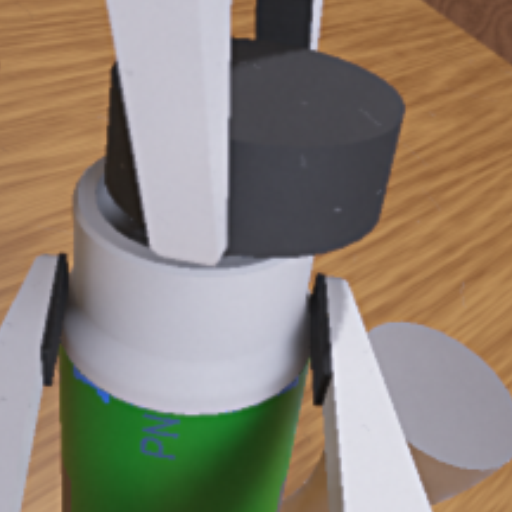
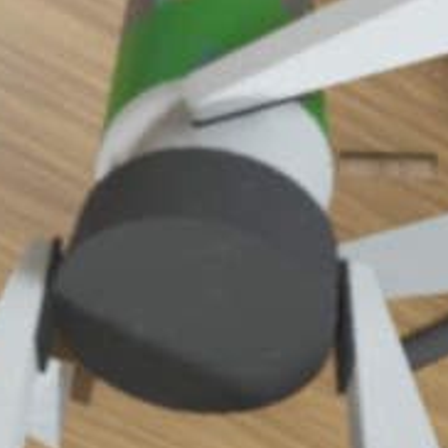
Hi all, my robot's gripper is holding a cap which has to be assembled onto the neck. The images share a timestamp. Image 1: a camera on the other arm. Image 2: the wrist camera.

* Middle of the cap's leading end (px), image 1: (242, 186)
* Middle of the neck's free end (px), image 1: (197, 195)
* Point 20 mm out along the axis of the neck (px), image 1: (207, 86)
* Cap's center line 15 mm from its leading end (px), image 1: (255, 100)
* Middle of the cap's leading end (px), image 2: (206, 251)
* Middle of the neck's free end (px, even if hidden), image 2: (210, 269)
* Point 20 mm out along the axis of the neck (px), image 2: (207, 354)
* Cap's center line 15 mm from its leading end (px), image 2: (193, 314)
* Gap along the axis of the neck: 3.1 mm
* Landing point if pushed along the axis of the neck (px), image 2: (206, 239)
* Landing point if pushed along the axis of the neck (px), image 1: (240, 202)
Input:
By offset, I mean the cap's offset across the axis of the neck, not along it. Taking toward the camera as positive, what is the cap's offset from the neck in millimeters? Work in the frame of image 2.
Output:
7.2 mm
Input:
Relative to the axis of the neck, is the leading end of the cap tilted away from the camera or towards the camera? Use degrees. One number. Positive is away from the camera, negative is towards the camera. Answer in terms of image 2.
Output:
0
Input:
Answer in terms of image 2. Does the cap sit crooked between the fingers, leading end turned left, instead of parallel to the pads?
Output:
No
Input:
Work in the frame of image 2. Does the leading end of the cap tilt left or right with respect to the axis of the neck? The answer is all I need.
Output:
Right
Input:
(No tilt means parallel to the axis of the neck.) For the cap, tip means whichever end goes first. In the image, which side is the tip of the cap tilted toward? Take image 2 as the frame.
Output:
Right
